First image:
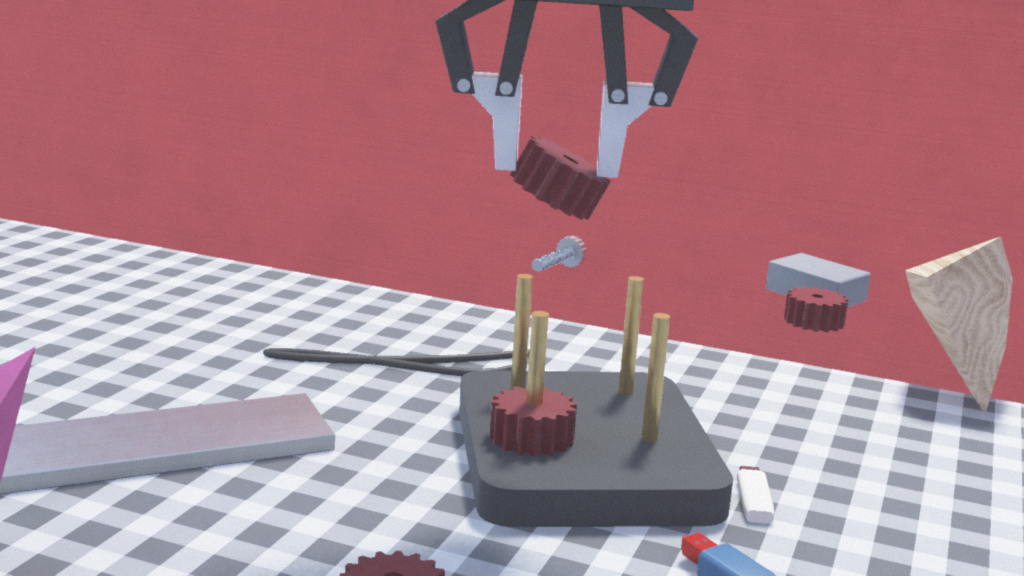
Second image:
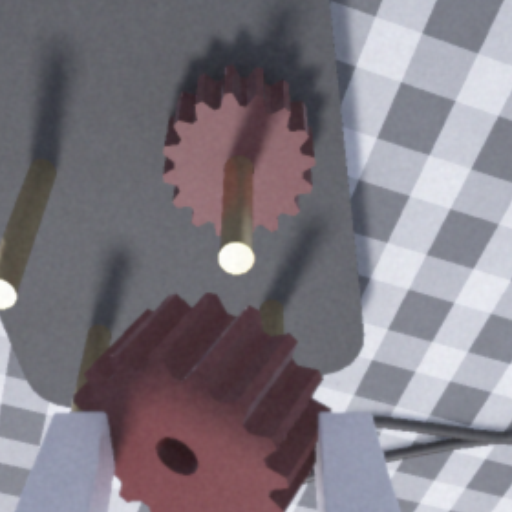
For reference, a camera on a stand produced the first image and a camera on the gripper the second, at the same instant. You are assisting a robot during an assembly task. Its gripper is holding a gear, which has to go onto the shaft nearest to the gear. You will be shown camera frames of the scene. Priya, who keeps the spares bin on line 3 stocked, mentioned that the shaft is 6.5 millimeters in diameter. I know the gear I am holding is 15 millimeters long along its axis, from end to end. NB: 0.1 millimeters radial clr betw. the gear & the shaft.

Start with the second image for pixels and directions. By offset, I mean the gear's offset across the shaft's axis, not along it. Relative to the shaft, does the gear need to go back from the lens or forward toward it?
Back from the lens, 6 mm.
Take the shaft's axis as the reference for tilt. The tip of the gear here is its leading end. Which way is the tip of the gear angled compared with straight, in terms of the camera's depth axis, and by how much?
Toward the camera, 2°
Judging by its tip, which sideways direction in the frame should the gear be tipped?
Left
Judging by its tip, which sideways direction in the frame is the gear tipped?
Right
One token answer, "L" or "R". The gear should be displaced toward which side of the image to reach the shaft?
R
